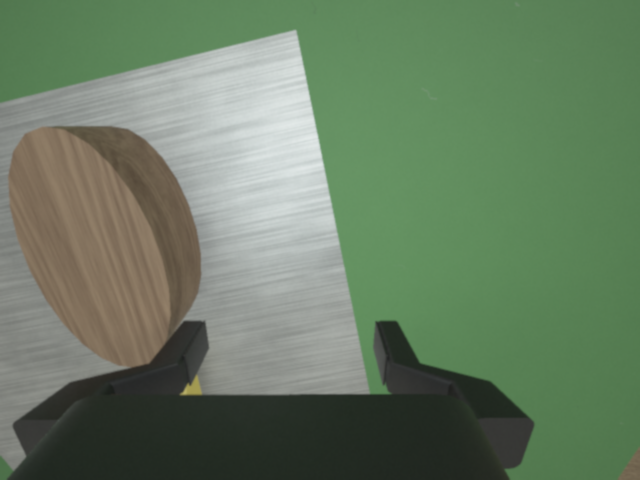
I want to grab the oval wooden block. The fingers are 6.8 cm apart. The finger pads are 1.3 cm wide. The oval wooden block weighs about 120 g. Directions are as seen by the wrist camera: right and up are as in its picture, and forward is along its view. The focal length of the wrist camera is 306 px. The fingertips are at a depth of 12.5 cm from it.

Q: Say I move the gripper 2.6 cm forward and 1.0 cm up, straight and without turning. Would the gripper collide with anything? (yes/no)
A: no

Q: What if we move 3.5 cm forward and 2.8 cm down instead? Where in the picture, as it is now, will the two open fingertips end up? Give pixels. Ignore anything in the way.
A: (232, 367) and (362, 366)

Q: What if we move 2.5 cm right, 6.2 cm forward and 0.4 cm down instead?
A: (286, 309) and (397, 309)
